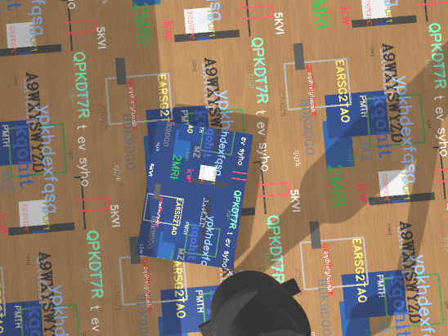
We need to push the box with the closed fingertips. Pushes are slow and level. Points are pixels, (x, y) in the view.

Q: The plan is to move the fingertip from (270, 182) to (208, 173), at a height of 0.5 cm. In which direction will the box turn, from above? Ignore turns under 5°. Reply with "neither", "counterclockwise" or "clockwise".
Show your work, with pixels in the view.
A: In the view, it goes mostly left.
The center of mass is at (195, 194).
The push's line passes above the center of mass.
Pushing left, above the center of mass, turns it counterclockwise.
Answer: counterclockwise
